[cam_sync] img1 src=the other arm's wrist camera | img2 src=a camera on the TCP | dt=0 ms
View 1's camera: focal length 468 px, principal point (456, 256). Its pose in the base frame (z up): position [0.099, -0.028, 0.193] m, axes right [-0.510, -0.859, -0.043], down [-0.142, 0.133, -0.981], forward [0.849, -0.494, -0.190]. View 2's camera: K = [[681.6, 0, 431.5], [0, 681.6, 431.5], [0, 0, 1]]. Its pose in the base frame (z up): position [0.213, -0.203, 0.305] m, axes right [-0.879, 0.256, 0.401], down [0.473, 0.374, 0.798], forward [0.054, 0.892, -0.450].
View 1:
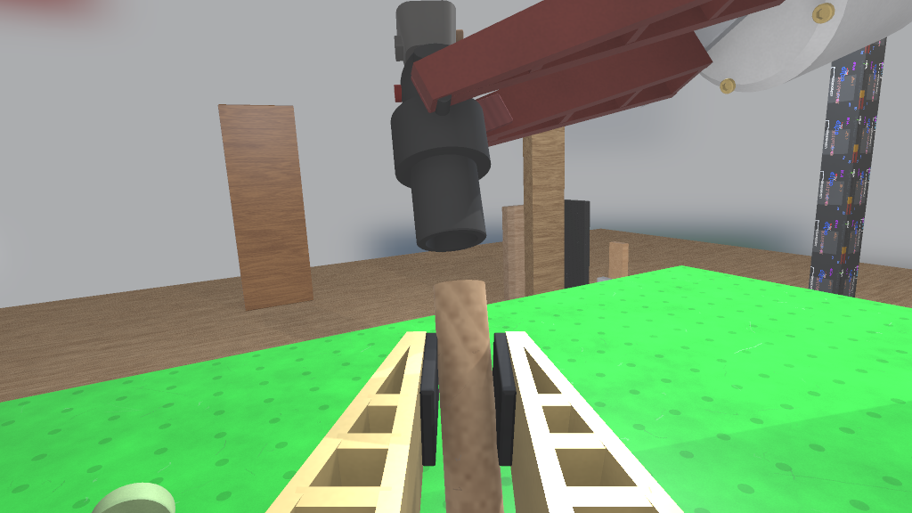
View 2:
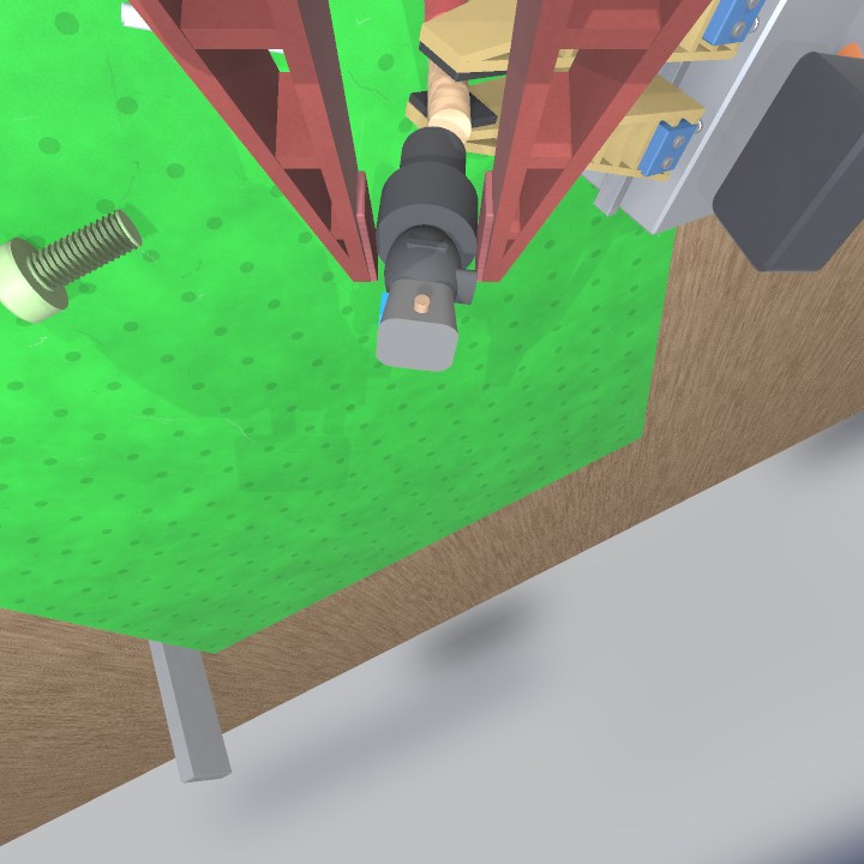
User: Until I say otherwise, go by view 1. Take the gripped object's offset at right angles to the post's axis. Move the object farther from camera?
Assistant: No
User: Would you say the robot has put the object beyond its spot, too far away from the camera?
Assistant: Yes
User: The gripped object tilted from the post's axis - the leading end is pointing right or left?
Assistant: Right
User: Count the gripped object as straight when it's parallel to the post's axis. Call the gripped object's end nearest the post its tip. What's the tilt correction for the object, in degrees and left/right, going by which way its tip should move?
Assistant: 2.9° left
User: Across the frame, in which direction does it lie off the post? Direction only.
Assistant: left
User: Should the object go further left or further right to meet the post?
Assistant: right
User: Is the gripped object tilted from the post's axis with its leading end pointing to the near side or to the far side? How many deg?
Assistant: 2.9° to the near side
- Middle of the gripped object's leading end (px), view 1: (451, 241)
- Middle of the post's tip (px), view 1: (459, 284)
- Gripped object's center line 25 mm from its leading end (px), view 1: (439, 142)
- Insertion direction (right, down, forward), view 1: [0.07, 0.97, -0.23]
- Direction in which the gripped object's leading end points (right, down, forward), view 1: [0.12, 0.95, -0.27]
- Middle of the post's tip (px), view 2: (449, 129)
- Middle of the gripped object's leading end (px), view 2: (434, 154)
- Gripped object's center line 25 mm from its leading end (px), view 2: (427, 226)
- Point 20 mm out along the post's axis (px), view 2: (450, 179)
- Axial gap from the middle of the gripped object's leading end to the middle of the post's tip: 10.5 mm
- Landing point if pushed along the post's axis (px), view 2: (433, 129)
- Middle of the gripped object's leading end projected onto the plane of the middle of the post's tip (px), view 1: (454, 287)
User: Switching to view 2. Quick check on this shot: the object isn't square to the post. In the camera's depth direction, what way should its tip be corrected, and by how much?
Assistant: Away from the camera, 2.0°
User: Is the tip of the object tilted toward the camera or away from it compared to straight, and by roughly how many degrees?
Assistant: Toward the camera, 2.0°
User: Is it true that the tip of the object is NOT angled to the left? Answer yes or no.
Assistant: yes
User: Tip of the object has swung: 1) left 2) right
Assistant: 2
